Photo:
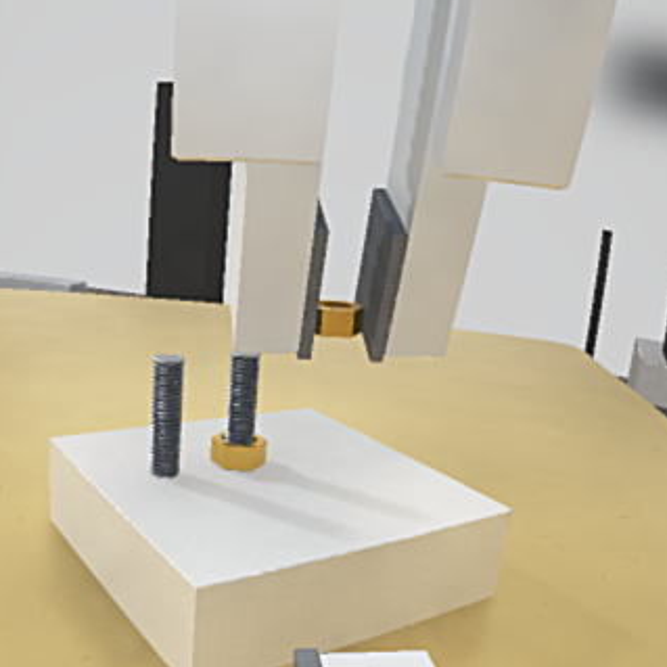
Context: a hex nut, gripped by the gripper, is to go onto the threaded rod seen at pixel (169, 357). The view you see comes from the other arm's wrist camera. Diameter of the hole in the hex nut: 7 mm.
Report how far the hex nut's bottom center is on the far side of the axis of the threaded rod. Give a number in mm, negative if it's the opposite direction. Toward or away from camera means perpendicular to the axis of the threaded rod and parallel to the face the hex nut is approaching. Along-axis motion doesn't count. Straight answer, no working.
3.2
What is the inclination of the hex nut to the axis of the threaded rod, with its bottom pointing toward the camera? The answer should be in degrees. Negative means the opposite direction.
-2
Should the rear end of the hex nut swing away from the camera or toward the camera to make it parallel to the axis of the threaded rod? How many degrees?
2 degrees away
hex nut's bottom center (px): [332, 332]
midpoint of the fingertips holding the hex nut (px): [333, 332]
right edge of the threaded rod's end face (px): [185, 358]
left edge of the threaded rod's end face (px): [153, 356]
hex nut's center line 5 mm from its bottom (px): [334, 305]
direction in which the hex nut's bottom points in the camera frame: [-0.04, 0.93, 0.36]
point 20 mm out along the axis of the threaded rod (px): [174, 247]
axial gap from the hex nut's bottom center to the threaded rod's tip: 6.3 mm
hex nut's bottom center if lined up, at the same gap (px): [170, 323]
